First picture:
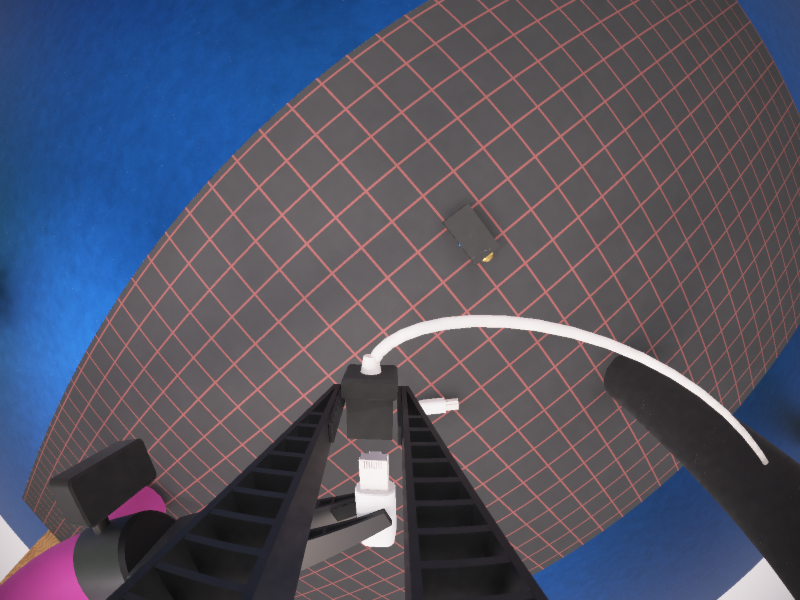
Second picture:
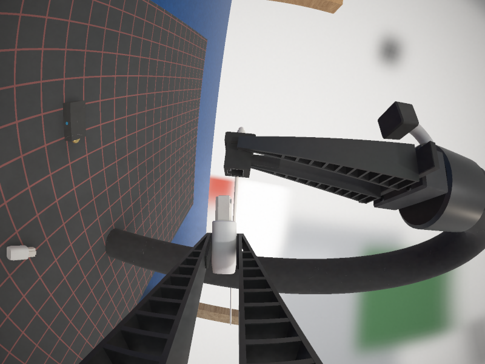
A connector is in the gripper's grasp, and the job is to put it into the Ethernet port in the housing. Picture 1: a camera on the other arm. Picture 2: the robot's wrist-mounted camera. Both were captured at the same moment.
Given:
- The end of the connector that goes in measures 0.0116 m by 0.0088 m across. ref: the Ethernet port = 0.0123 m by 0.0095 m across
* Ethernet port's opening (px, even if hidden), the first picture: (371, 429)
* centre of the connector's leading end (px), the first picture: (373, 456)
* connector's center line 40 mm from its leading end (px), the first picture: (377, 530)
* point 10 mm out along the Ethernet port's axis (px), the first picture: (371, 451)
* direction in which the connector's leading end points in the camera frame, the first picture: [-0.02, -1.00, -0.04]
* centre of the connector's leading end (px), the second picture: (225, 197)
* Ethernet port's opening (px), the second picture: (237, 172)
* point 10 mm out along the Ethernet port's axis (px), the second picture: (235, 188)
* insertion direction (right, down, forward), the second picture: [0.09, -0.95, 0.29]
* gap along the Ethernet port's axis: 16.2 mm
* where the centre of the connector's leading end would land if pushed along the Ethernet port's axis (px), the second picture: (228, 172)
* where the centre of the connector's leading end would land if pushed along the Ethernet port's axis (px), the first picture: (373, 423)

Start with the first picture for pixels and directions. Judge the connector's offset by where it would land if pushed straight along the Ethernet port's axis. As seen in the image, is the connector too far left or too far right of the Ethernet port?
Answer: Too far right

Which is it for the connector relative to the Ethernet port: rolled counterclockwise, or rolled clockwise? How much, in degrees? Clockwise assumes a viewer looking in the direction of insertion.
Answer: counterclockwise, 5°

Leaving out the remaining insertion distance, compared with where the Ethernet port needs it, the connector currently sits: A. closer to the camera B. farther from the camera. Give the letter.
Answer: B

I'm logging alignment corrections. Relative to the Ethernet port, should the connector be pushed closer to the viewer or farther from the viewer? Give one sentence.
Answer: It should be pushed closer to the viewer.

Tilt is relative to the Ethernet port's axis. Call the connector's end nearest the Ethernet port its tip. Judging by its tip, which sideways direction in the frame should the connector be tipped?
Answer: Right

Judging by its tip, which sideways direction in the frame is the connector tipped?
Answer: Left

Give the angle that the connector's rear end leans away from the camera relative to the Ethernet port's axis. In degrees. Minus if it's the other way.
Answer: -5

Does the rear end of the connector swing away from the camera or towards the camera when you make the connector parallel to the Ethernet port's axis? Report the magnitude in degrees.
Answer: away, 5°
